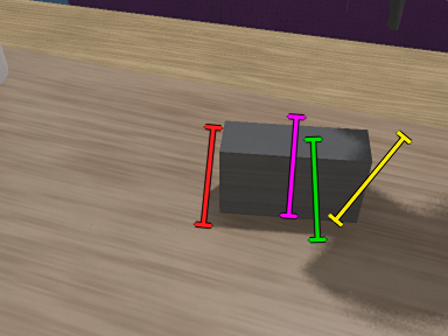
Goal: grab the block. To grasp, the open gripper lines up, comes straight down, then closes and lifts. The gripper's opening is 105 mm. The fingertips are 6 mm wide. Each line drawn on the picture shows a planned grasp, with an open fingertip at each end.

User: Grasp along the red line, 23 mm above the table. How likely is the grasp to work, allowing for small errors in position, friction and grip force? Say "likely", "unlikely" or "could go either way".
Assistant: unlikely
